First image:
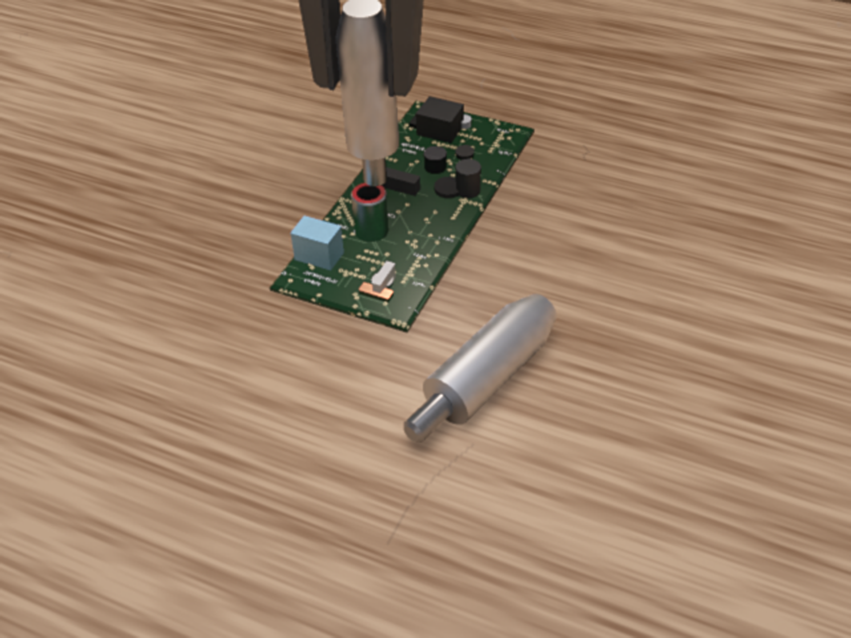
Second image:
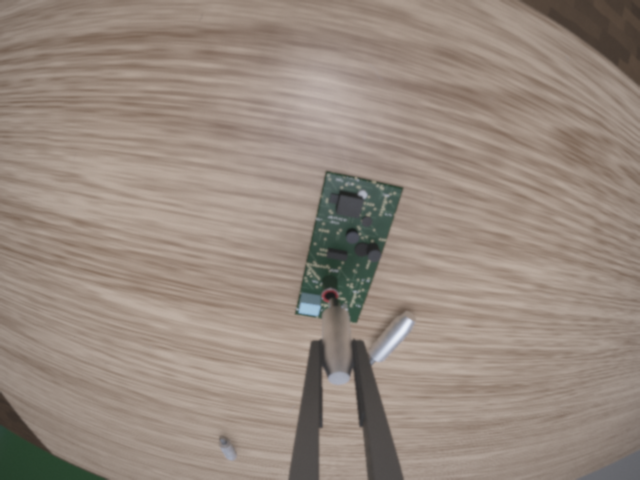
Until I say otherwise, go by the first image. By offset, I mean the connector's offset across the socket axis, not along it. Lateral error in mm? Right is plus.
1.9 mm

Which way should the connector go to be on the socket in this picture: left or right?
left
